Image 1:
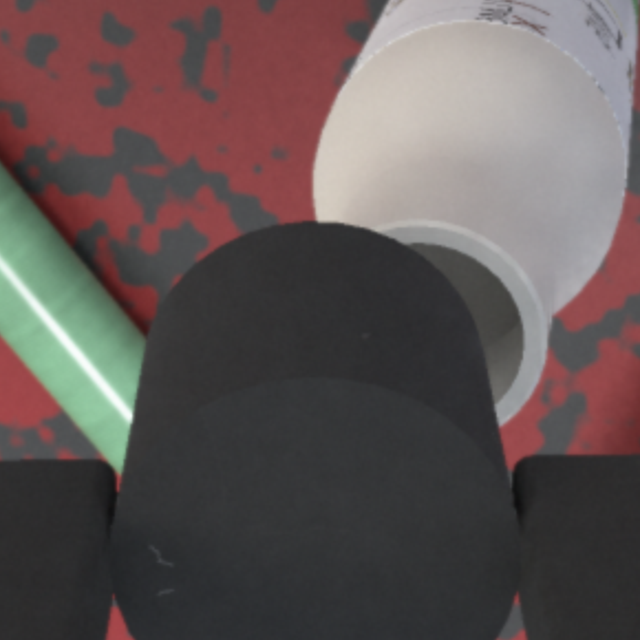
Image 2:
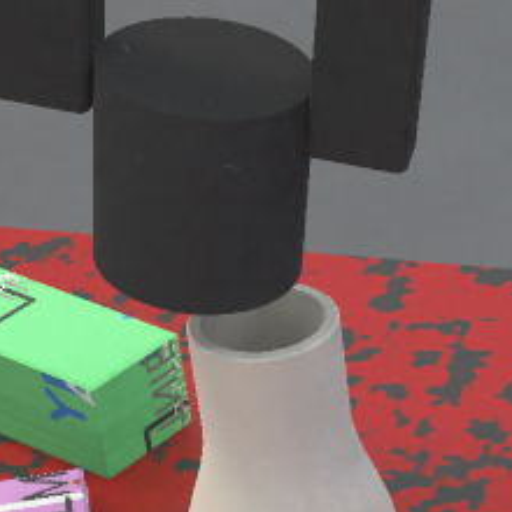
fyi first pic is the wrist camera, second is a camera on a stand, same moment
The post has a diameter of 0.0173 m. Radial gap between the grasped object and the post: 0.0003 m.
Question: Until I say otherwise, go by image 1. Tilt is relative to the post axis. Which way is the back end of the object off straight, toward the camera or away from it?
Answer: Toward the camera, by 3°.

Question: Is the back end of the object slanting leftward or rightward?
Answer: It slants rightward.

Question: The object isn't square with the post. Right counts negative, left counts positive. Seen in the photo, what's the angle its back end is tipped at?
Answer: -10°

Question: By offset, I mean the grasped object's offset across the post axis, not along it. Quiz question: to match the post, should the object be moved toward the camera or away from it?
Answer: Toward it

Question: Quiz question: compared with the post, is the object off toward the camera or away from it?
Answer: Away from it

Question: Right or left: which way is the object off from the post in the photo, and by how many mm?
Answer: Left, 6.0 mm

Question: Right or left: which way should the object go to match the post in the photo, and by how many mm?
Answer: Right, 6.0 mm

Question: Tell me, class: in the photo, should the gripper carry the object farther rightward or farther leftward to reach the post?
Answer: It should carry it farther rightward.
